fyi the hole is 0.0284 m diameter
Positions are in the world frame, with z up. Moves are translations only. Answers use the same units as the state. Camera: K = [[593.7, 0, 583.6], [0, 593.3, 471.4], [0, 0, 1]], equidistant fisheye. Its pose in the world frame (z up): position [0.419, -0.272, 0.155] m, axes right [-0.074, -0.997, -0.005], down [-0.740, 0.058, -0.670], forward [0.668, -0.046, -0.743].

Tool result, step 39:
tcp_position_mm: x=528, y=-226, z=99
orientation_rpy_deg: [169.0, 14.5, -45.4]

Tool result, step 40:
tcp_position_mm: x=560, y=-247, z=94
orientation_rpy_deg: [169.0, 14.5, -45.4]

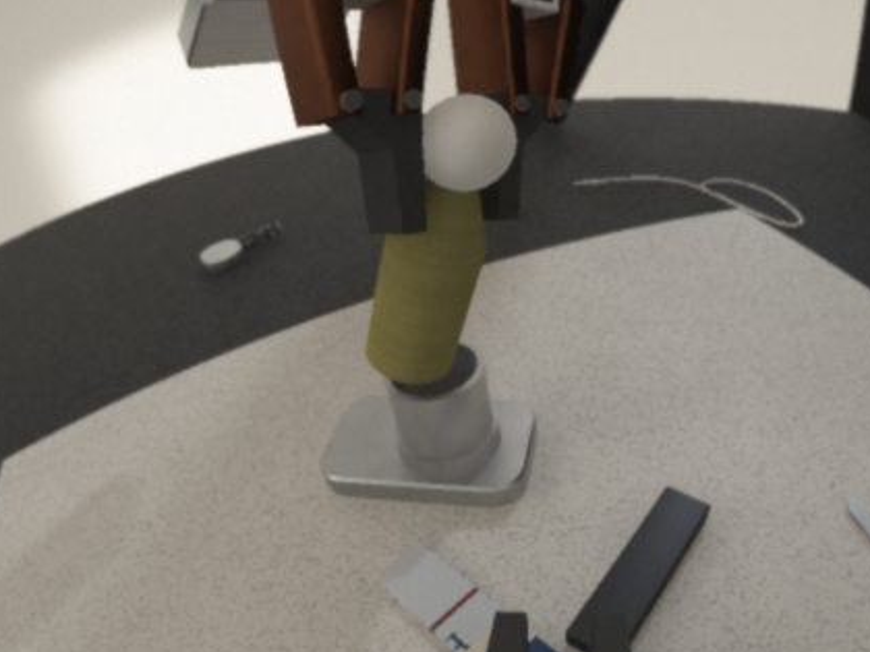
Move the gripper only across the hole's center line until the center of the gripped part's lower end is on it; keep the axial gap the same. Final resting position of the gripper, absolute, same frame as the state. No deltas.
x=565, y=-252, z=94

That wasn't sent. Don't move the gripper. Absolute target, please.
x=560, y=-247, z=94
